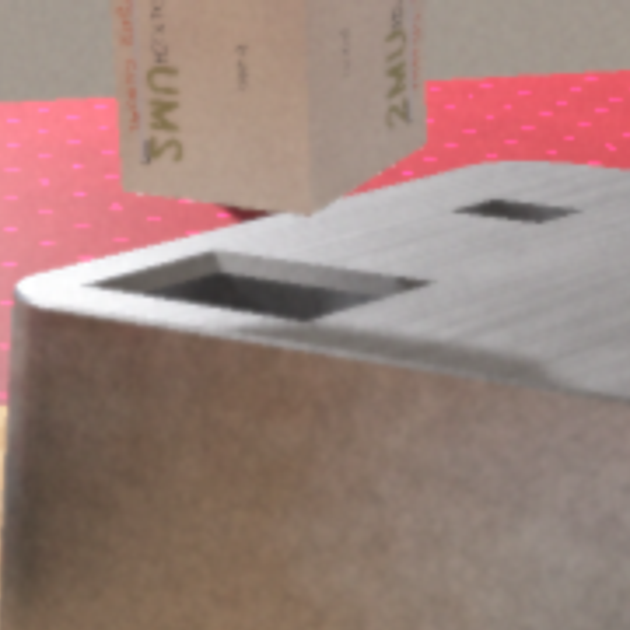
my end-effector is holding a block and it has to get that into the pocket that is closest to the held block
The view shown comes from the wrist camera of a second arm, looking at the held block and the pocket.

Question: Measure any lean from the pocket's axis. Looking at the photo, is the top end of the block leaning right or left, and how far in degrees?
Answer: Left, 6°
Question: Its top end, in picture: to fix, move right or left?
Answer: right
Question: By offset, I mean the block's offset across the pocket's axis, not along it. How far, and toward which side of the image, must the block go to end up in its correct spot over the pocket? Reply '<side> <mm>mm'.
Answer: left 0.8mm
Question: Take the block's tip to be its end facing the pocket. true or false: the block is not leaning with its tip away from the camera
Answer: false
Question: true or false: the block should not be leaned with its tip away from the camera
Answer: true
